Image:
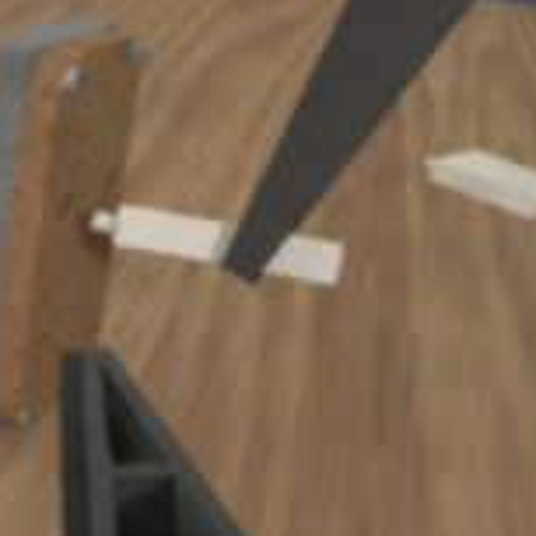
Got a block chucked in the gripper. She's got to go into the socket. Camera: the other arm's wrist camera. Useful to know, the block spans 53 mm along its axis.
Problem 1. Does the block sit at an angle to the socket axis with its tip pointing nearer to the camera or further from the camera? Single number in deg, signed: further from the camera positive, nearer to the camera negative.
-14
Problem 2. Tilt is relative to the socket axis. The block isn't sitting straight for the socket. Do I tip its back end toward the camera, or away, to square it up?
Toward
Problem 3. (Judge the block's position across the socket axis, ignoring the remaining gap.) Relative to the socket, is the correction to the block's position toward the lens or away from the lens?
Toward the lens
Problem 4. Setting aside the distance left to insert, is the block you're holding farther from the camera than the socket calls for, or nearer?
Farther
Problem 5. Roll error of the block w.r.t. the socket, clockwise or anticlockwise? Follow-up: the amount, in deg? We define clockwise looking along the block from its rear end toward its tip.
clockwise, 23°
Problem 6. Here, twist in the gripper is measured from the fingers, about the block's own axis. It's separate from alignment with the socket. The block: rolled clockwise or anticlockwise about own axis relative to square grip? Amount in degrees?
0°
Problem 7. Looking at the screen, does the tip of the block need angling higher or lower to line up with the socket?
Higher
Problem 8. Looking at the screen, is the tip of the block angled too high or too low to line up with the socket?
Too low
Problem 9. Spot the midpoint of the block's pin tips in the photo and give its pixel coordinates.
(98, 222)
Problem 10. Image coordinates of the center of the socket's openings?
(88, 193)
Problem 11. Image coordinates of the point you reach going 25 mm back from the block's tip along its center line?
(208, 242)
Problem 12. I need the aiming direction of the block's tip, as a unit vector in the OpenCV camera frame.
[-0.96, -0.19, 0.20]
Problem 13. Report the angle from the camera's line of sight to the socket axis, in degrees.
67°
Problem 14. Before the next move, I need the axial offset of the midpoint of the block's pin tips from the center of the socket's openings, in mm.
3.0 mm
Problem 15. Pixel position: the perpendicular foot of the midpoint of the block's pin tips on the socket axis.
(100, 196)
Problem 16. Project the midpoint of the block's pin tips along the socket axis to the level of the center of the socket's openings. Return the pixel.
(87, 219)
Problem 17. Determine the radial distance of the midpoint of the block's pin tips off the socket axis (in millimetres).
6.8 mm
